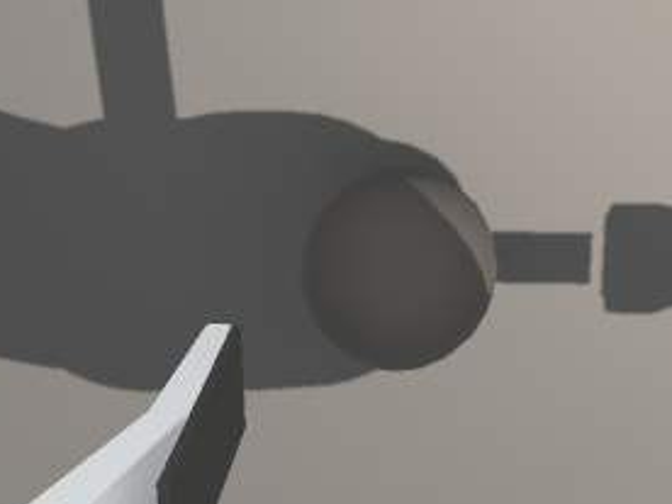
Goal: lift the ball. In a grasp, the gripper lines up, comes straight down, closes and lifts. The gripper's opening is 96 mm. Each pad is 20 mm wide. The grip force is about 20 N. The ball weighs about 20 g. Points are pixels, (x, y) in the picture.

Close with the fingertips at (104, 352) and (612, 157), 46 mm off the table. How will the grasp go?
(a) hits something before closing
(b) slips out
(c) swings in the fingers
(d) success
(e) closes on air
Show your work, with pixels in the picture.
Way in: clear.
Between the pads: nothing. They close 7 mm short of it.
Answer: e
